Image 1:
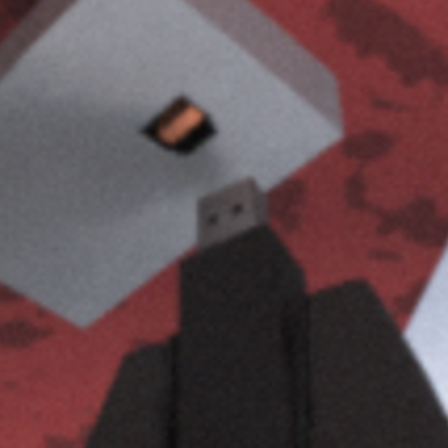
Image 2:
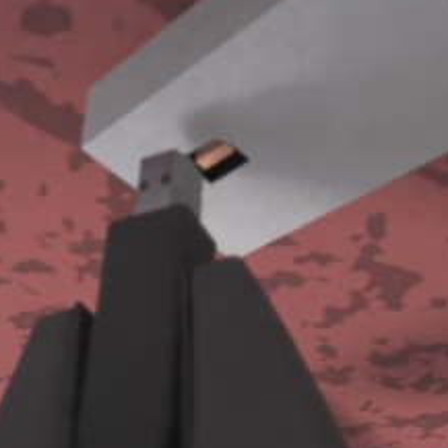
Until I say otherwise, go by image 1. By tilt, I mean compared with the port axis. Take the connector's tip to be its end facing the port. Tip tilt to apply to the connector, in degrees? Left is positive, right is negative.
-2°

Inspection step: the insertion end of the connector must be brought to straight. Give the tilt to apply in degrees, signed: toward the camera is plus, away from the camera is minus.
3°

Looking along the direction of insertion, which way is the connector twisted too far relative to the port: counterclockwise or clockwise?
clockwise

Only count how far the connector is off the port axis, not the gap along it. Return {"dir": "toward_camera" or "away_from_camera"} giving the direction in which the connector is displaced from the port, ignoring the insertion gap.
{"dir": "away_from_camera"}

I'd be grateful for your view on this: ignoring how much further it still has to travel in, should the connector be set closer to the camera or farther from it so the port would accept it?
closer

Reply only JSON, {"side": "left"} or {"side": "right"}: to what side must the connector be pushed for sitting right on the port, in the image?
{"side": "left"}

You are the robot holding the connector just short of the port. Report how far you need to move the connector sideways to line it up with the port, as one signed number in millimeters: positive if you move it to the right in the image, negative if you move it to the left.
-7.6 mm
